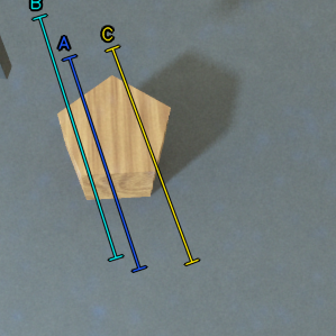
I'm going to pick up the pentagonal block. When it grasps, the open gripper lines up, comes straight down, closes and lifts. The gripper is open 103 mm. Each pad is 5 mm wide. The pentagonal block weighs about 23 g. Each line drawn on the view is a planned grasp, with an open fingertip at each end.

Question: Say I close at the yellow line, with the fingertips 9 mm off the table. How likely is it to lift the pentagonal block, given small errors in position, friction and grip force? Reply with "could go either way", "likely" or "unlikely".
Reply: unlikely
